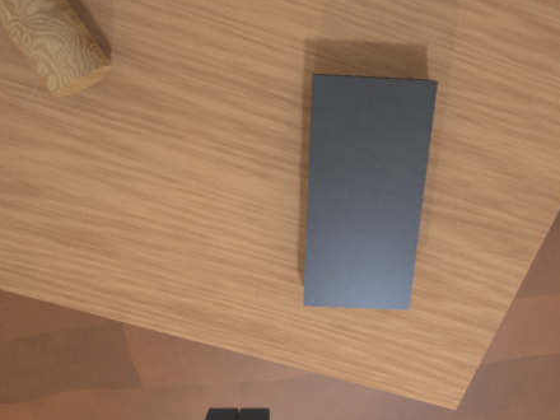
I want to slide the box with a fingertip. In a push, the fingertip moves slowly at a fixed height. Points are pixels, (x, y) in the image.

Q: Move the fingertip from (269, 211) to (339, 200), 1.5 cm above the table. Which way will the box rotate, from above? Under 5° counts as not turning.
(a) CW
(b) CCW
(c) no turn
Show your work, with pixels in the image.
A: In the image, it goes mostly right.
The center of mass is at (363, 197).
The push's line passes through the center of mass.
Pushing right, through the center of mass, slides it with almost no turn.
Answer: c
